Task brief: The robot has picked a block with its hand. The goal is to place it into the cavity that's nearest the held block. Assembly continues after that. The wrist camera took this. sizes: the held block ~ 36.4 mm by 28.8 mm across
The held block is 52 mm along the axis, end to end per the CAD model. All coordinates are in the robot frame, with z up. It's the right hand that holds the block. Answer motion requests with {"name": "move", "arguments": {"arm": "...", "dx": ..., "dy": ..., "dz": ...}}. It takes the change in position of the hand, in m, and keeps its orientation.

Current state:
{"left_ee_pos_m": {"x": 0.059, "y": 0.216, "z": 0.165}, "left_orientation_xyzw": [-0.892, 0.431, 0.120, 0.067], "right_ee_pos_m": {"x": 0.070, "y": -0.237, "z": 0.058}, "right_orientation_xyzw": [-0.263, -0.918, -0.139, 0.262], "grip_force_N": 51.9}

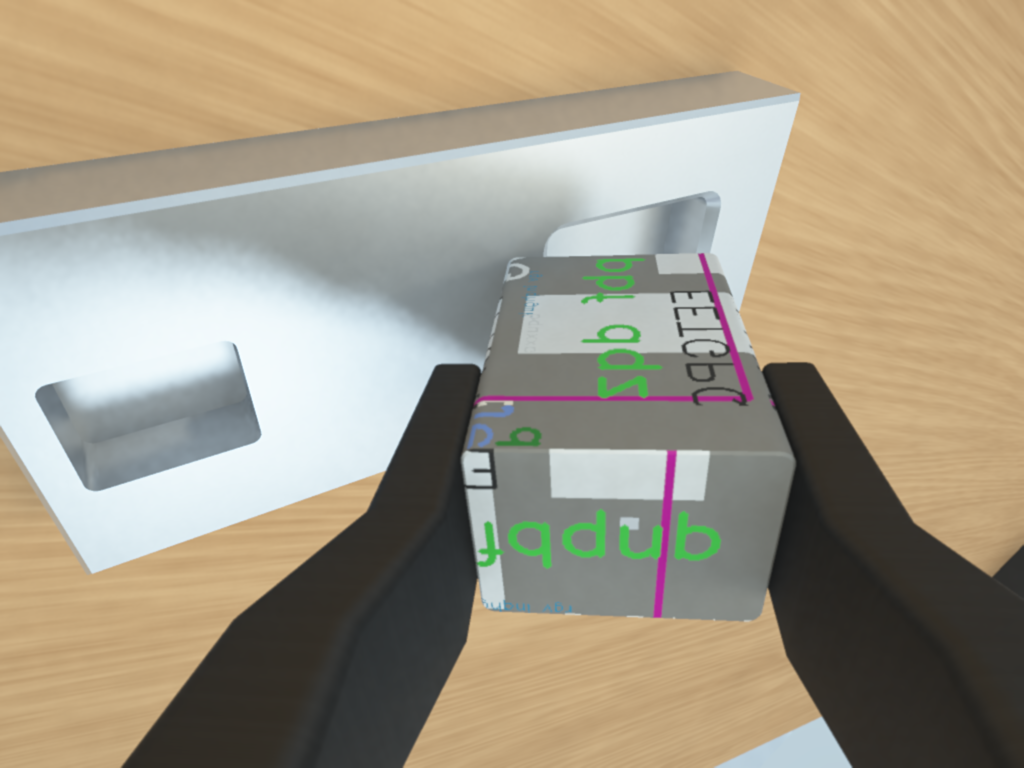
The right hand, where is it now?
{"x": 0.070, "y": -0.237, "z": 0.058}
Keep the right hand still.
{"name": "move", "arguments": {"arm": "right", "dx": 0.000, "dy": 0.000, "dz": 0.000}}
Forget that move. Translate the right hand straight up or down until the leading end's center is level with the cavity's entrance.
{"name": "move", "arguments": {"arm": "right", "dx": 0.000, "dy": 0.000, "dz": -0.012}}
